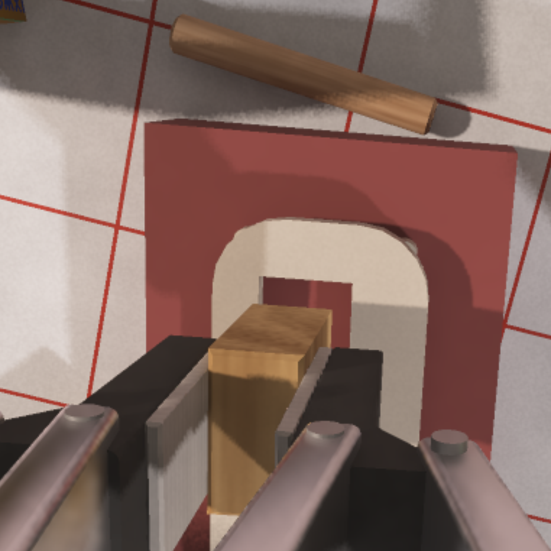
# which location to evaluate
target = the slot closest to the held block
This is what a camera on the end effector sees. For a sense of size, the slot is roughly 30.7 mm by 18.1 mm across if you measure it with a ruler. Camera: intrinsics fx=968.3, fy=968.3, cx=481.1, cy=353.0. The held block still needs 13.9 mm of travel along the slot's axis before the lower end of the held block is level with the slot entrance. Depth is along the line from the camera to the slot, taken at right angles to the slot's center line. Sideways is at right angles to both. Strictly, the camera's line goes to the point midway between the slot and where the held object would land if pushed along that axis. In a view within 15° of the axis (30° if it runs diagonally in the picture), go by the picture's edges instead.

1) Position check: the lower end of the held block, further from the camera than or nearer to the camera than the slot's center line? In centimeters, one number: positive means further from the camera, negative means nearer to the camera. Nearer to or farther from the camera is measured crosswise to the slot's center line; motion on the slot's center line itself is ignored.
0.01
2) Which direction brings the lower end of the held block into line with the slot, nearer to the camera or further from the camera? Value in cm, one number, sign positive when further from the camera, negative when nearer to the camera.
-0.01
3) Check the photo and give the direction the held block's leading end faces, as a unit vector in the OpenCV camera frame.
[-0.02, -0.26, 0.96]
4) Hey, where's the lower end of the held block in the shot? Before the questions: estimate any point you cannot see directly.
(291, 376)
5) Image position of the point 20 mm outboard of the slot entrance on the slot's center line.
(285, 385)
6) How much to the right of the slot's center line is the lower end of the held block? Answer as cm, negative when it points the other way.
0.01
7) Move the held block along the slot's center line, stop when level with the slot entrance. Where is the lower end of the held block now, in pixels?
(303, 356)
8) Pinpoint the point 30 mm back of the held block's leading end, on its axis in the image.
(257, 431)
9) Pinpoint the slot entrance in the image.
(303, 355)
